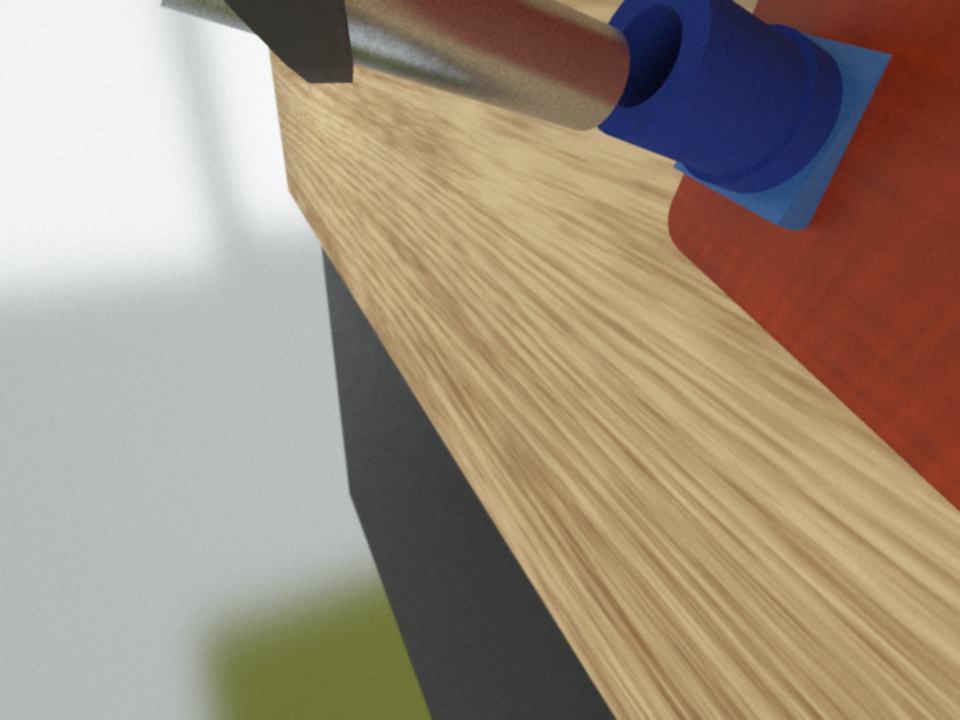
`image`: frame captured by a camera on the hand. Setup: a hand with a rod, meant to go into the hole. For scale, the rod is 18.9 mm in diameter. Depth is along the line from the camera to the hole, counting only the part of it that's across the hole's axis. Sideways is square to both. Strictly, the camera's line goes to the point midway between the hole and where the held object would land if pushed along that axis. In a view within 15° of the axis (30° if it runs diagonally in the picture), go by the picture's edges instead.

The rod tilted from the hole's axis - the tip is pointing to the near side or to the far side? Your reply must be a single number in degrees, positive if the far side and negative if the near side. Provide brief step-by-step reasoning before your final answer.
Tip at (592, 80)
30 mm back along its center line: (461, 31)
If it were straight, that would be at (460, 21)
The difference has a component of 3.8 px to the near side
At about 2.65 px/mm, that's 3.8 / 2.65 = 1.4 mm
Its rear end leans asin(1.4 / 30) = 3° that way, so its tip points to the far side
So: 3
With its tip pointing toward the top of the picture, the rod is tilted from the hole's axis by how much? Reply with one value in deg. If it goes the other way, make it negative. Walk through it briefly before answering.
Tip at (592, 80)
30 mm back along its center line: (461, 31)
If it were straight, that would be at (460, 21)
The difference has a component of 8.4 px toward the bottom of the picture
At about 6.86 px/mm, that's 8.4 / 6.86 = 1.2 mm
Its rear end leans asin(1.2 / 30) = 2° that way, so its tip points toward the top of the picture
So: 2
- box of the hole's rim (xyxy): [606, 4, 682, 107]
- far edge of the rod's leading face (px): (565, 66)
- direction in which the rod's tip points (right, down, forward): [0.83, -0.01, 0.56]
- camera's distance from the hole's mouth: 13.3 cm
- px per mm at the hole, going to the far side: 3.2
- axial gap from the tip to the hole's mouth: 11.0 mm
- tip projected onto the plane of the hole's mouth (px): (631, 97)
